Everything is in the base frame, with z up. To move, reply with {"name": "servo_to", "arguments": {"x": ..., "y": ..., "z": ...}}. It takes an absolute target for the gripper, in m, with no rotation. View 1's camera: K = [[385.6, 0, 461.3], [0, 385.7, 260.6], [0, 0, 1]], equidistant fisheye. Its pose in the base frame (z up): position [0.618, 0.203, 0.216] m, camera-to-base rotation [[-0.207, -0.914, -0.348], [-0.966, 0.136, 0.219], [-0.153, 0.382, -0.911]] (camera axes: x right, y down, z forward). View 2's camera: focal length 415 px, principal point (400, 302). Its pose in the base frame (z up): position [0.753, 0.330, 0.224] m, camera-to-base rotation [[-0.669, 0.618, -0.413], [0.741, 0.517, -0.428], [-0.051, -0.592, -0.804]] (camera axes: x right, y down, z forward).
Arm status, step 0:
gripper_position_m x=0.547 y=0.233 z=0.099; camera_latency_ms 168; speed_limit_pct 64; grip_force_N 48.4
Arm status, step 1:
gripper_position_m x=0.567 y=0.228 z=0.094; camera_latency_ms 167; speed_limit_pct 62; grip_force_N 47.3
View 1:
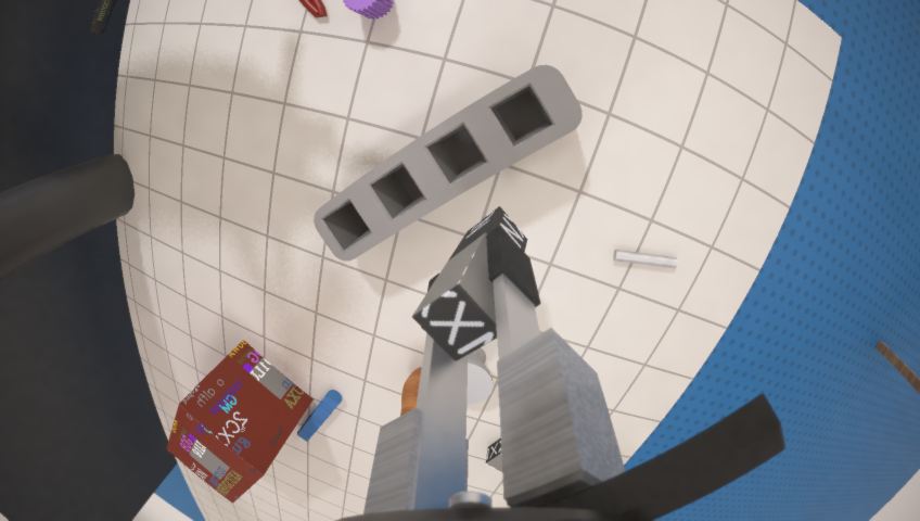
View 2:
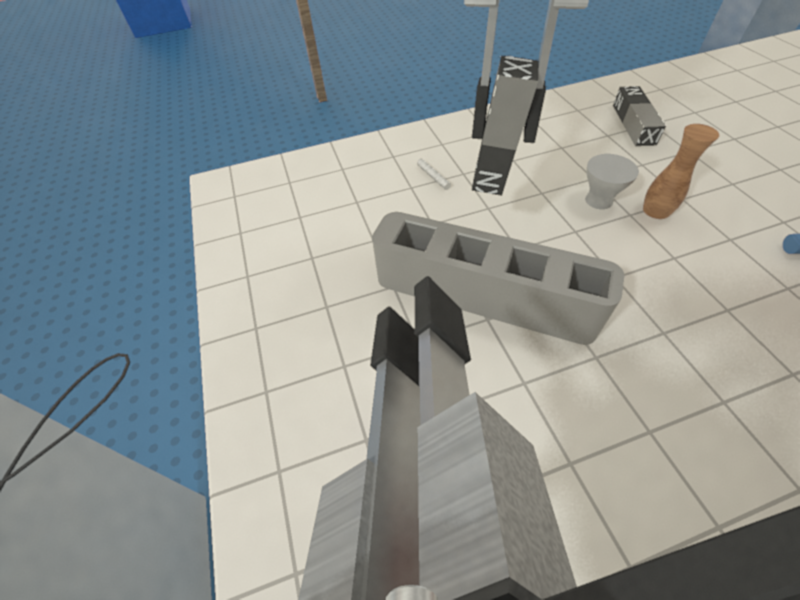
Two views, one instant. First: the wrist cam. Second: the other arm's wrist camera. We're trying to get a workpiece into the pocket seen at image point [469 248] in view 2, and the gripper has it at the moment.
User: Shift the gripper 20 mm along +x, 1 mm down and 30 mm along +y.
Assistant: {"name": "servo_to", "arguments": {"x": 0.587, "y": 0.258, "z": 0.093}}
